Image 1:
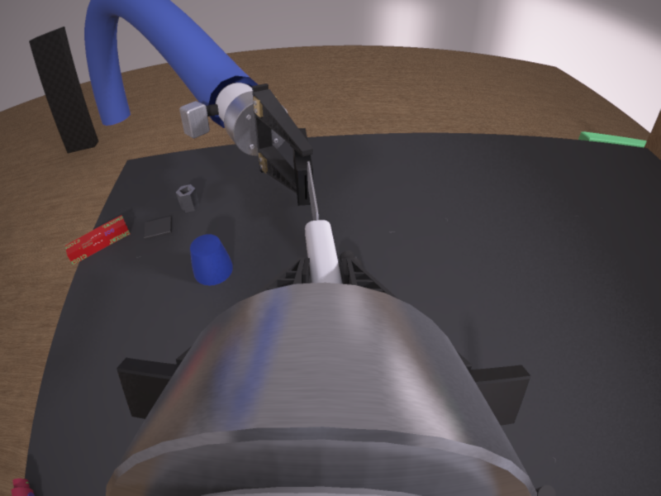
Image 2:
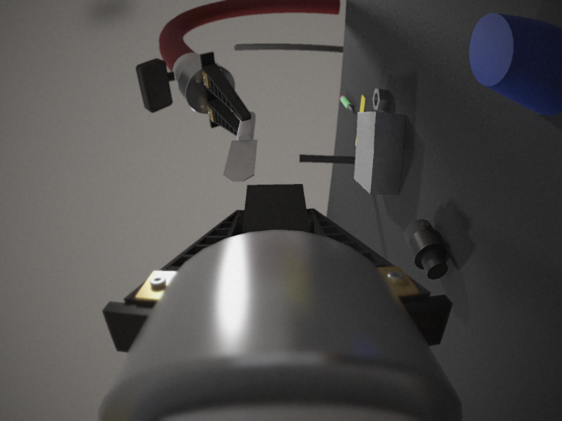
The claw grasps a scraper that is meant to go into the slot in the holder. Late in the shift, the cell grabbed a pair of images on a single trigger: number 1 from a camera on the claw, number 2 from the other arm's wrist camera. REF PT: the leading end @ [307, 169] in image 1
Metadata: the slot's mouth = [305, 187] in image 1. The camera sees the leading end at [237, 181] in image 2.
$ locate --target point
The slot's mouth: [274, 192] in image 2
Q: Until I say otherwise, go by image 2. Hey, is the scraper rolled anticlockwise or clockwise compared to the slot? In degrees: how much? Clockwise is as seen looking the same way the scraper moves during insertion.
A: 0°

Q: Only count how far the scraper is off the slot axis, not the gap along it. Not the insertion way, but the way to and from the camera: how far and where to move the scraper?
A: 3.6 mm closer to the camera

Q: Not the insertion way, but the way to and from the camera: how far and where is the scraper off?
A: 3.6 mm too far from the camera

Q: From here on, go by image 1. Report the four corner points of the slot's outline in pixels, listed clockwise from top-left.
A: [304, 175], [306, 174], [307, 199], [305, 199]

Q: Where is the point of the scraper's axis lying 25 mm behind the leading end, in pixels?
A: [311, 189]

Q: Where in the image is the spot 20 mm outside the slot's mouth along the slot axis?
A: [308, 202]

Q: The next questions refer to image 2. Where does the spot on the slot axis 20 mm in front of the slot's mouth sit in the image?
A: [274, 175]

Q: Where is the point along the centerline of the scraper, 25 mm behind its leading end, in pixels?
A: [240, 162]

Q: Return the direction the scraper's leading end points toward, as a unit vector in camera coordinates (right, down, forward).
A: [0.02, 0.63, -0.78]

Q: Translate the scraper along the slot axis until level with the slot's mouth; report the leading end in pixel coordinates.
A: [235, 194]

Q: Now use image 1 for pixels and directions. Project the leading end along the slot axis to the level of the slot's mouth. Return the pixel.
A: [306, 159]
